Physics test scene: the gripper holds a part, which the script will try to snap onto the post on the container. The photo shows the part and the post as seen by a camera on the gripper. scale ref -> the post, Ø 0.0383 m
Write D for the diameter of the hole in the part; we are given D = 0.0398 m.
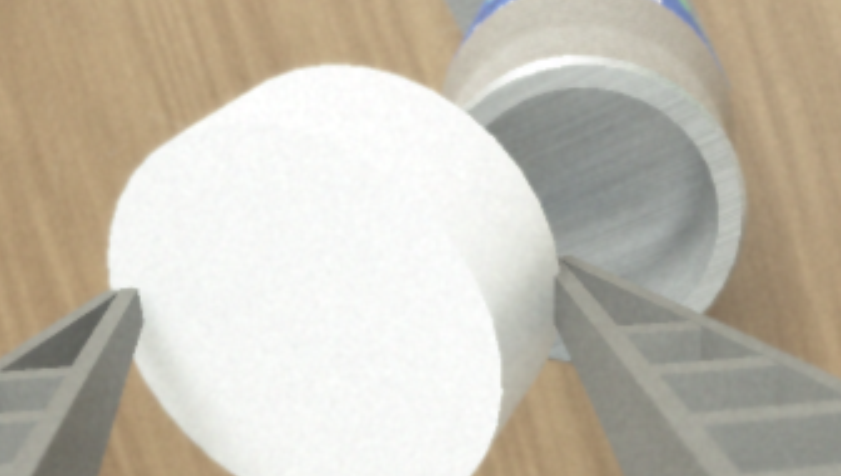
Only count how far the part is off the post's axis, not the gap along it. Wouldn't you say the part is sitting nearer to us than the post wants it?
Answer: No

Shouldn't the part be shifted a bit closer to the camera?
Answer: Yes

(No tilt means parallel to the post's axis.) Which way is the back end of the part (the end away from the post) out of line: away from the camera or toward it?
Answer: Away from the camera

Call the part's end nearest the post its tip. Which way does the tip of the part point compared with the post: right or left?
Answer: Right

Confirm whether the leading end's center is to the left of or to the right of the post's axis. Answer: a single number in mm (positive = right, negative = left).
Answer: -22.4

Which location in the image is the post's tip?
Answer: [584, 219]

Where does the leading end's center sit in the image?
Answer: [367, 260]

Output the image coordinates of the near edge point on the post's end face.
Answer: [626, 70]

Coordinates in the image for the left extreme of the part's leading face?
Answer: [199, 189]

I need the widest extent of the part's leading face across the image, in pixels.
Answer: 406 px

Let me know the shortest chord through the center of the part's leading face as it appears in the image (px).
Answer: 316 px

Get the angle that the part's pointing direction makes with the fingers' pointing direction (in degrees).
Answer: 32°

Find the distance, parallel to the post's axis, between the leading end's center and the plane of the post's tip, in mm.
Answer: 11.2 mm

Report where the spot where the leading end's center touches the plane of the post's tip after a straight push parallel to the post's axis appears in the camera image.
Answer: [385, 225]

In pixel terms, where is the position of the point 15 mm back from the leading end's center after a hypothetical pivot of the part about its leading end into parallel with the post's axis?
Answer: [339, 318]

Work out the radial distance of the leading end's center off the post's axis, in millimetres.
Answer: 23.4 mm
